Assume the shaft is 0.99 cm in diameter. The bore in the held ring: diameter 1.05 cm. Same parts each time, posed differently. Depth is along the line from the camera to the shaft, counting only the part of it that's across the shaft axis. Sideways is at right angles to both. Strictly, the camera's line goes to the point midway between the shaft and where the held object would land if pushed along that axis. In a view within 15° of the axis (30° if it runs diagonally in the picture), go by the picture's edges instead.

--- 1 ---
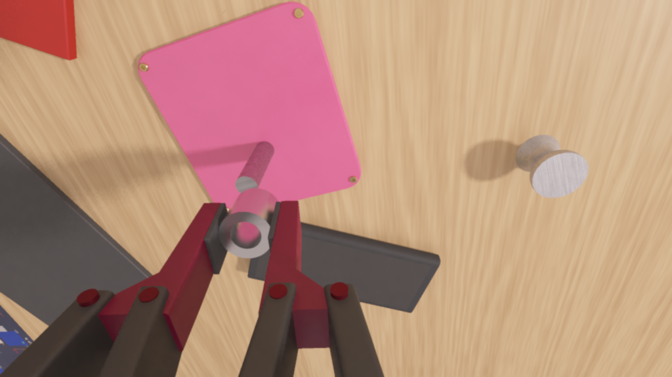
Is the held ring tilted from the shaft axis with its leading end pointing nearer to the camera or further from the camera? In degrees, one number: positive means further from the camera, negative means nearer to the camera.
10
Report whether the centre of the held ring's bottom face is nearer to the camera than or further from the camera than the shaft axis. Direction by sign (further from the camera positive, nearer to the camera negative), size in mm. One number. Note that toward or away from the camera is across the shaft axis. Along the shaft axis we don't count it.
-5.5
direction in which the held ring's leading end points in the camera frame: [-0.01, -0.39, 0.92]
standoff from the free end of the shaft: 18.7 mm

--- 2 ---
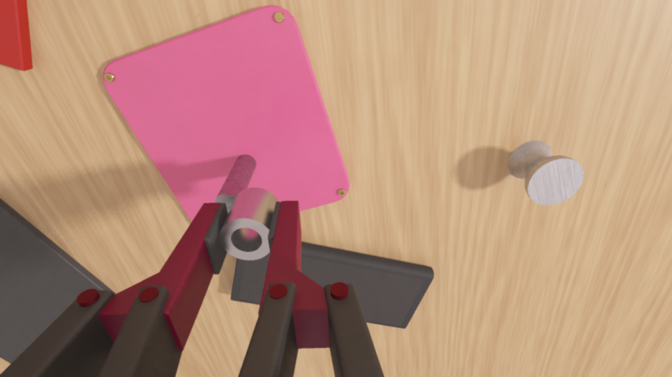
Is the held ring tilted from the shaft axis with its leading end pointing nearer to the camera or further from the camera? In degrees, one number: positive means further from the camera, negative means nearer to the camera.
0
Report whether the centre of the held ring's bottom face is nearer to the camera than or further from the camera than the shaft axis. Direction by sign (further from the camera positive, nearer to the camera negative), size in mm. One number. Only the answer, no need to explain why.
-7.0
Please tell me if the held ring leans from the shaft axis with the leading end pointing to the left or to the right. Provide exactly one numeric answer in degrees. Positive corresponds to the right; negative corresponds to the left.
0
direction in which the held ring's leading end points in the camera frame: [-0.01, -0.51, 0.86]
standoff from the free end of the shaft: 4.3 mm

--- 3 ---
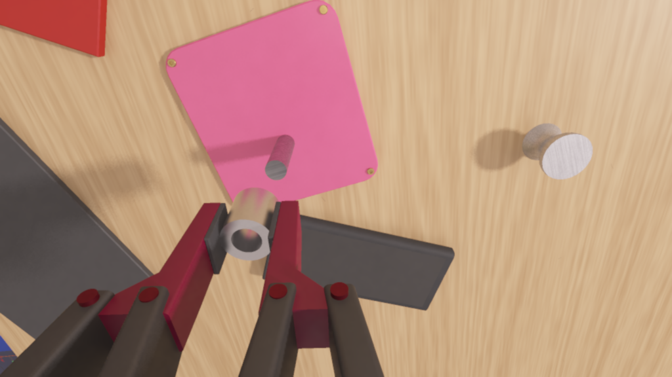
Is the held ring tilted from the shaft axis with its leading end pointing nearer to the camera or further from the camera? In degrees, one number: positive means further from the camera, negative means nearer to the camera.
-5
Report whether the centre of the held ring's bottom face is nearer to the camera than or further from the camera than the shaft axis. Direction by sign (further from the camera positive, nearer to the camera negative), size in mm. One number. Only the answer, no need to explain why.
5.1
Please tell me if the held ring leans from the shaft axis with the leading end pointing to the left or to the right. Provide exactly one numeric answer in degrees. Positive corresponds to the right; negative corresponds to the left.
-2
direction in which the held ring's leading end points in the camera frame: [-0.01, -0.53, 0.85]
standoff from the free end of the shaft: 26.2 mm

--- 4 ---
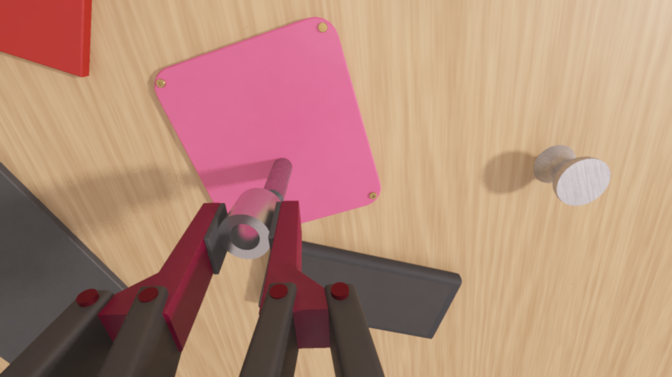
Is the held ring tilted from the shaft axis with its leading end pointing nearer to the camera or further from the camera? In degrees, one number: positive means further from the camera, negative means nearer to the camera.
-2
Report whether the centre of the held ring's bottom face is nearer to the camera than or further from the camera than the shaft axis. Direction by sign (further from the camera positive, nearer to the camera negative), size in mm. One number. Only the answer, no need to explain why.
-0.4
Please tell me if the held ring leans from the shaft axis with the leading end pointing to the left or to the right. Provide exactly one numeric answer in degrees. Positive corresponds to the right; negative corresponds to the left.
4
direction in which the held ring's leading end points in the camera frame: [0.06, -0.43, 0.90]
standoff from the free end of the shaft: 9.9 mm

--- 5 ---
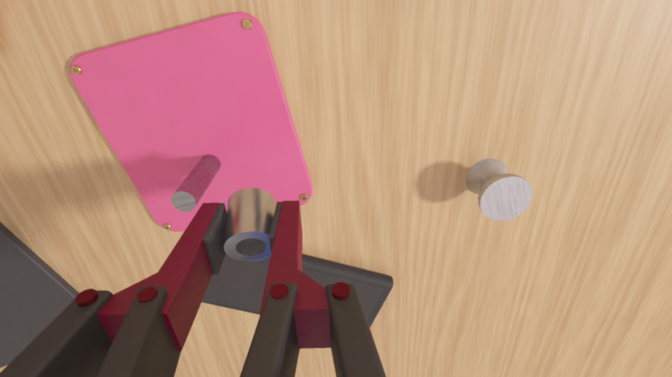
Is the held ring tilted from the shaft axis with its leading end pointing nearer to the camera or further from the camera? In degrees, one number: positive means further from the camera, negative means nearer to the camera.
-11
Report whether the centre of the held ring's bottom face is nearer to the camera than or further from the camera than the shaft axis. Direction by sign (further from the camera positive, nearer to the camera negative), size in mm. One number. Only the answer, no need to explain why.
-18.7
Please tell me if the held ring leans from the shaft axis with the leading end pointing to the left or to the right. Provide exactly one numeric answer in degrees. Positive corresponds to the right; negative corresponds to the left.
-16
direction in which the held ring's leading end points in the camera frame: [-0.15, -0.72, 0.68]
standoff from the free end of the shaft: 7.5 mm

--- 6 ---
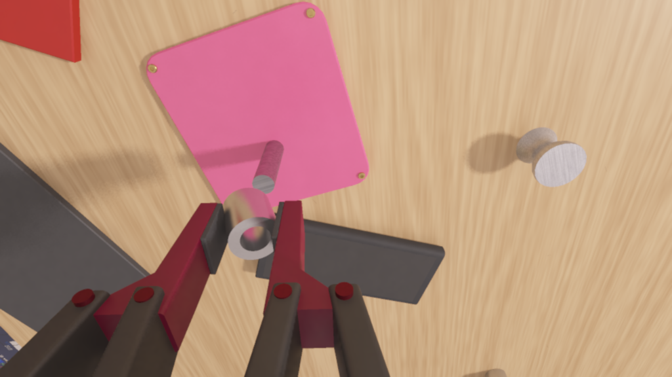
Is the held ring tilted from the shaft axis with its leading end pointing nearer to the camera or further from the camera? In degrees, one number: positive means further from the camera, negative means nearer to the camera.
8
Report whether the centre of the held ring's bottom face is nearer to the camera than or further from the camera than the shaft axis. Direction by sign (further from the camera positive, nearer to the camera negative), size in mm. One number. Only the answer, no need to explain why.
-1.3
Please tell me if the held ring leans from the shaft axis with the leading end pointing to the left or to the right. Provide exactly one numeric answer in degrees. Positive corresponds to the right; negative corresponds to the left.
-18
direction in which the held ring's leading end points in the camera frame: [-0.36, -0.48, 0.80]
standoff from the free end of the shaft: 21.2 mm

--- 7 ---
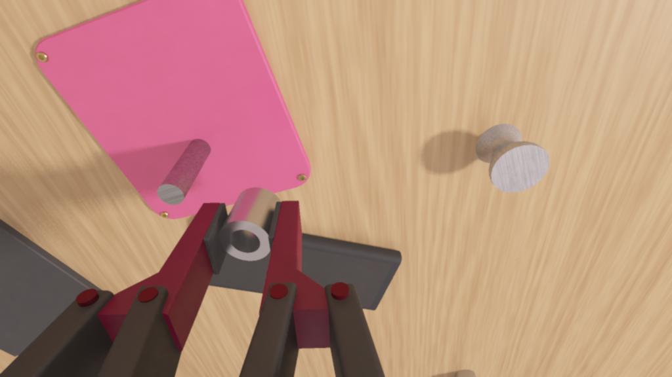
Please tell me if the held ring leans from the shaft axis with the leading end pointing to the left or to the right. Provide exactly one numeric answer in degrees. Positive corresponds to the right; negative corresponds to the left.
5
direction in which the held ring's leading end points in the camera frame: [0.07, -0.55, 0.83]
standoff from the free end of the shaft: 1.8 mm

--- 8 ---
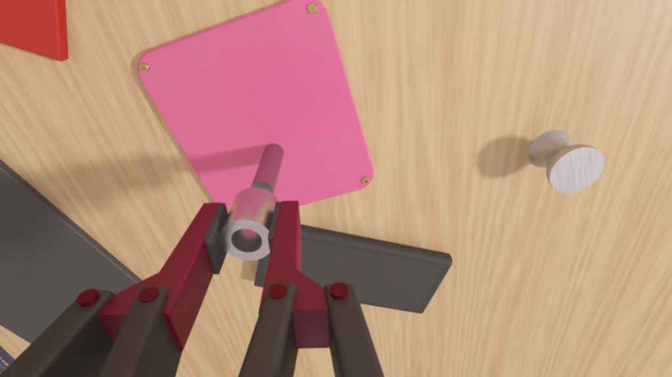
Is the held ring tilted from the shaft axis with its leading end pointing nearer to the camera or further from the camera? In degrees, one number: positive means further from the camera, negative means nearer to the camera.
0
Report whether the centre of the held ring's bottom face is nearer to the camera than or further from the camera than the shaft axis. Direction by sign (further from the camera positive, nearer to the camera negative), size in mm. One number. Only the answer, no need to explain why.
0.0
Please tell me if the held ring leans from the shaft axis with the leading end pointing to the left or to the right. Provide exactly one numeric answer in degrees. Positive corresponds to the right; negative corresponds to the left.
0
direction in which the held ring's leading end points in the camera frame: [-0.01, -0.53, 0.85]
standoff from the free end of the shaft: 10.9 mm
